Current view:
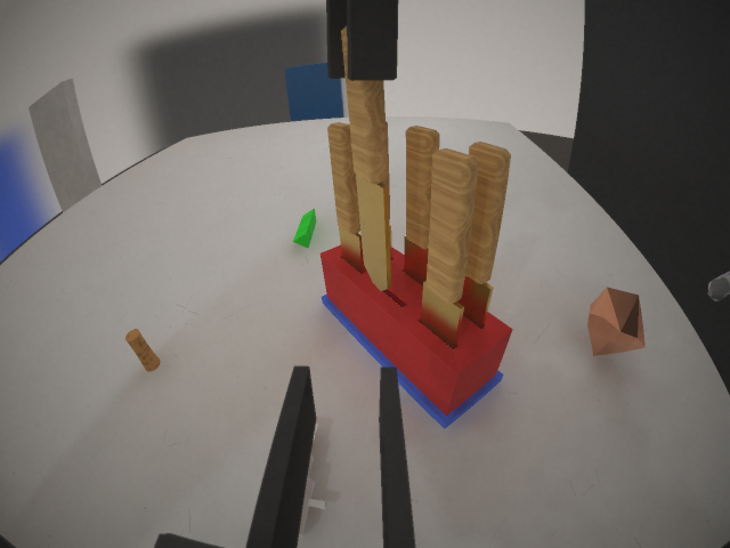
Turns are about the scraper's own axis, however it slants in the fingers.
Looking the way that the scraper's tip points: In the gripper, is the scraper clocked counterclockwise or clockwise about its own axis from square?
Counterclockwise
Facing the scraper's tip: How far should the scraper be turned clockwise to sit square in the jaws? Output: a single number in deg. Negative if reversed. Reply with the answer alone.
-5
